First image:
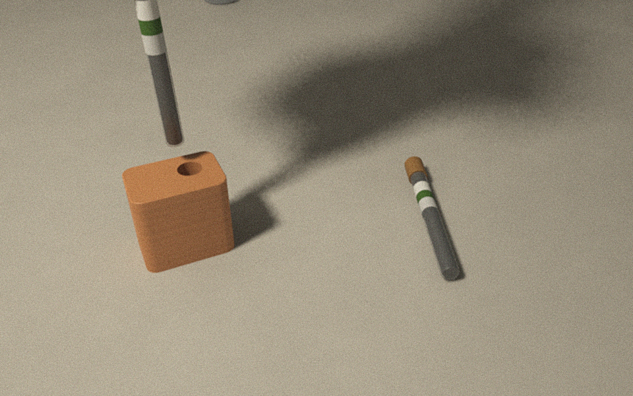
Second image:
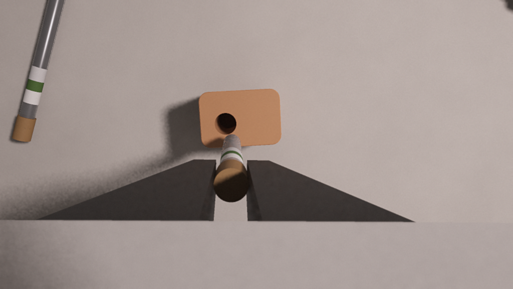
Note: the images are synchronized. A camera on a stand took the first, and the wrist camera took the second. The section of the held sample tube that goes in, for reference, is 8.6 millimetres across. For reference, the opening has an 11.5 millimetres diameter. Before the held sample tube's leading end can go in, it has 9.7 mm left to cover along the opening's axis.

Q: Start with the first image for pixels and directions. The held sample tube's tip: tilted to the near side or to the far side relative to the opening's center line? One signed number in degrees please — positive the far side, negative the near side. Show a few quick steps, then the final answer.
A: Tip at [175, 142]
50 mm back along its center line: [153, 37]
If it were straight, that would be at [157, 37]
The difference has a component of 0.8 px to the far side
At about 0.92 px/mm, that's 0.8 / 0.92 = 0.9 mm
Its rear end leans asin(0.9 / 50) = 1° that way, so its tip points to the near side
Answer: -1
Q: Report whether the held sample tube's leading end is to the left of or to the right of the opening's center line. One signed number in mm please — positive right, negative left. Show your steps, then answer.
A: Tip at [175, 142], opening at [189, 168]
Gap along the axis ≈ 9.7 mm
Pushed straight in, it lands at [178, 160]
Its miss has a component of 9.9 px left
Scale that way ≈ 2.21 px/mm
Offset = 9.9 / 2.21 = 4.5 mm
Answer: -4.5
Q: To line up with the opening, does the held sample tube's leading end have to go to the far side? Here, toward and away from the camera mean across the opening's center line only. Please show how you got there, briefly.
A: Tip at [175, 142], opening at [189, 168]
Gap along the axis ≈ 9.7 mm
Pushed straight in, it lands at [178, 160]
Its miss has a component of 9.7 px to the far side
Scale that way ≈ 1.18 px/mm
Offset = 9.7 / 1.18 = 8.2 mm
Answer: no
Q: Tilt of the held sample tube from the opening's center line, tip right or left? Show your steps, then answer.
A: Tip at [175, 142]
50 mm back along its center line: [153, 37]
If it were straight, that would be at [157, 37]
The difference has a component of 3.8 px left
At about 2.53 px/mm, that's 3.8 / 2.53 = 1.5 mm
Its rear end leans asin(1.5 / 50) = 2° that way, so its tip points right
Answer: right
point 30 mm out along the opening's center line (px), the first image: [180, 110]
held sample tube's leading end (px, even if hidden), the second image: [231, 142]
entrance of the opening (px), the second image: [225, 123]
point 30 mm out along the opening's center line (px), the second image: [222, 128]
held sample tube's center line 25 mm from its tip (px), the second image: [231, 150]
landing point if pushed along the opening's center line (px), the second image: [232, 140]
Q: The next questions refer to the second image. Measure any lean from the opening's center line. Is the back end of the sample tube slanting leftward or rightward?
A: It slants rightward.
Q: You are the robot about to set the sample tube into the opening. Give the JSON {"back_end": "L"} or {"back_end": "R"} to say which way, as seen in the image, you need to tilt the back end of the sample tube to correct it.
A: {"back_end": "L"}
